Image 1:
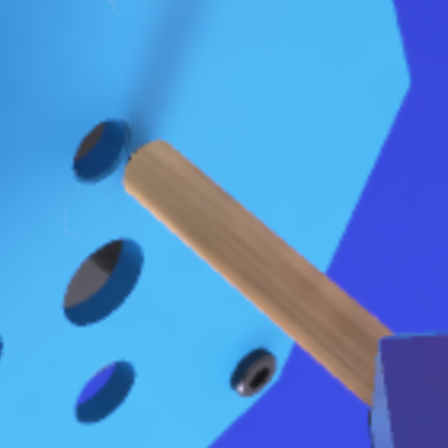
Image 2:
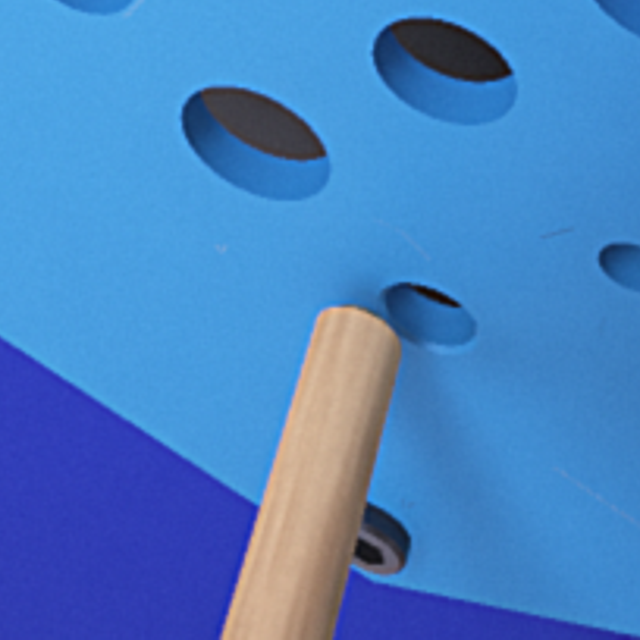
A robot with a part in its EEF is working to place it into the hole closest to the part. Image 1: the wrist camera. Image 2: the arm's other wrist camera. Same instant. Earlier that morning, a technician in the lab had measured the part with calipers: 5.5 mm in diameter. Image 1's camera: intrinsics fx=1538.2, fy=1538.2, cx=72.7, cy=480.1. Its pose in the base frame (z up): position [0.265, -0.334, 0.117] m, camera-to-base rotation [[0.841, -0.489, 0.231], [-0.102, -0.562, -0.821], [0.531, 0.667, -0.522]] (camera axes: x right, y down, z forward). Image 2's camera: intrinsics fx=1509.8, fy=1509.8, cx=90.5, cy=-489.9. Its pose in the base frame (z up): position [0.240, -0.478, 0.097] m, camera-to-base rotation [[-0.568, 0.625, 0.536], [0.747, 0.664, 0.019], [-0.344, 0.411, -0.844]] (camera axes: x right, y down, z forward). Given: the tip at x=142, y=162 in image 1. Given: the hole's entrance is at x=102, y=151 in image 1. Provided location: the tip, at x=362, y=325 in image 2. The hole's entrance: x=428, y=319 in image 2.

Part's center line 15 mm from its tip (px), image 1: x=253, y=258
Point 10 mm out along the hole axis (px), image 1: x=178, y=213
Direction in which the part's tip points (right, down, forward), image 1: [-0.59, -0.63, 0.50]
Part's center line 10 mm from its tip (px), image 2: x=320, y=478
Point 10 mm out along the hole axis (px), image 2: x=387, y=473
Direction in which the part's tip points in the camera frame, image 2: [0.39, -0.45, 0.81]
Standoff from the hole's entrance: 1.4 mm
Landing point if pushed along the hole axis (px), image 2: x=368, y=306
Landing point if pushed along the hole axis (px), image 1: x=131, y=154
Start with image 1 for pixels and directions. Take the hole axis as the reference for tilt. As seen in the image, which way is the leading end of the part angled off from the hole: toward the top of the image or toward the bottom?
top
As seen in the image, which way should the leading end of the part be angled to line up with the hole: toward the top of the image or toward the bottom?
bottom
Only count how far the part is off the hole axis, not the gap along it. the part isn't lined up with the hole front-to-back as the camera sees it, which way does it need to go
forward, toward the camera
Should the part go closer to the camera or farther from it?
Closer
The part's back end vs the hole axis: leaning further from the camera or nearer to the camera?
Nearer
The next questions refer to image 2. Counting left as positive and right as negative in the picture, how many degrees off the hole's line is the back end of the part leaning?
-1.5°
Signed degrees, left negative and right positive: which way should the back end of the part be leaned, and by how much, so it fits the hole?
-1.5°
